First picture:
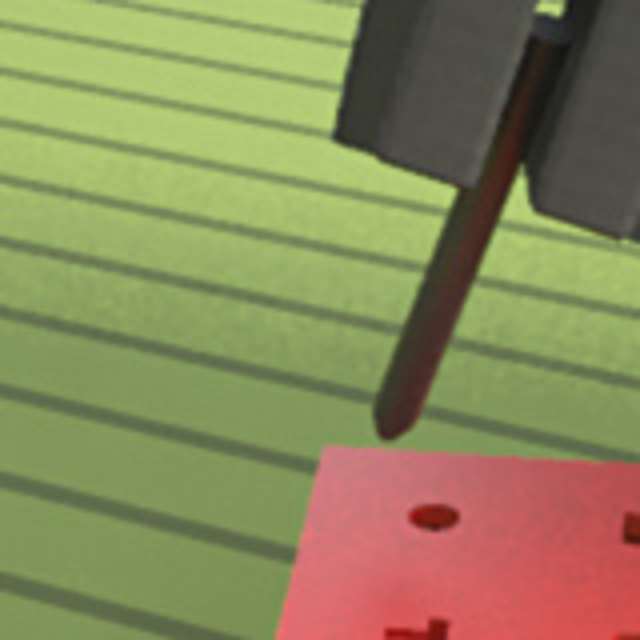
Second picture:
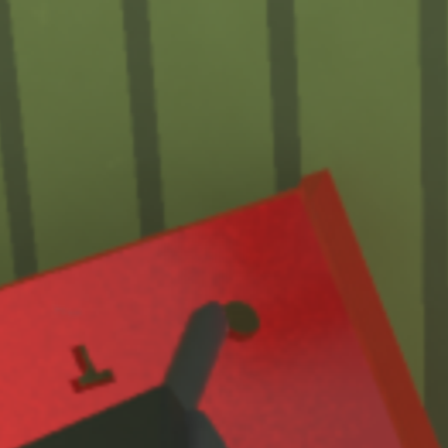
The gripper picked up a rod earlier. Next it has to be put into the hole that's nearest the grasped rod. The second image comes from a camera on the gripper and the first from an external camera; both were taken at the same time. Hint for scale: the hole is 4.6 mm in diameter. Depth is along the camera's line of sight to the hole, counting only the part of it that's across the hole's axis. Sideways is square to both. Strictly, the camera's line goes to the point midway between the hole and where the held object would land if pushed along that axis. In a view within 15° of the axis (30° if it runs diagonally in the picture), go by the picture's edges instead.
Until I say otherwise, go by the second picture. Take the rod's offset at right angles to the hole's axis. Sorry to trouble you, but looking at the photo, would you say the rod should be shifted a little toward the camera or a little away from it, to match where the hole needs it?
away

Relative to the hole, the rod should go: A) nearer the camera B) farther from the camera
B

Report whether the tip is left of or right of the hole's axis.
Left

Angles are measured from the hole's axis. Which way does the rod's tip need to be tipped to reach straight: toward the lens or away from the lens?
Away from the lens, by 19°.
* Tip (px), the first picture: [386, 434]
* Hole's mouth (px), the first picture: [434, 517]
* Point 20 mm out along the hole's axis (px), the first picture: [438, 312]
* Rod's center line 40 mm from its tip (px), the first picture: [533, 66]
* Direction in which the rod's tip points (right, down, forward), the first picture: [-0.30, 0.76, 0.58]
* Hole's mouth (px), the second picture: [238, 321]
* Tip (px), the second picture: [215, 307]
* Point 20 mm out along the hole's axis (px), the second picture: [190, 402]
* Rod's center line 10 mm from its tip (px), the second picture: [187, 376]
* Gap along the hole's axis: 7.3 mm
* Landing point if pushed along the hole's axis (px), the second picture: [231, 280]
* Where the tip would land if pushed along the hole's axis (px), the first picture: [385, 507]

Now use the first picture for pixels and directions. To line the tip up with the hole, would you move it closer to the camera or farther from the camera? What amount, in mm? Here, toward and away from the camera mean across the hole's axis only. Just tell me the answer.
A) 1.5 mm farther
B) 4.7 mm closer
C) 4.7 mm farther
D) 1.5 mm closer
D

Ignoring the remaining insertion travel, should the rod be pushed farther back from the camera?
No.
